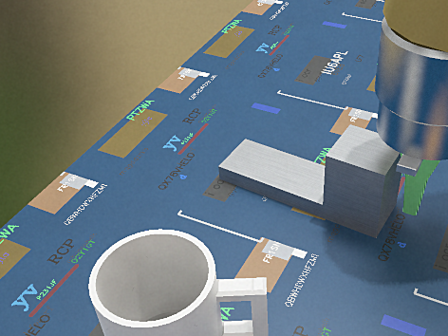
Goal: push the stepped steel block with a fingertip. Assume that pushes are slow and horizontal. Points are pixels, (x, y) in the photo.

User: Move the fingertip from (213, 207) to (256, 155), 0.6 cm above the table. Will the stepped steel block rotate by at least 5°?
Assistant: Yes.
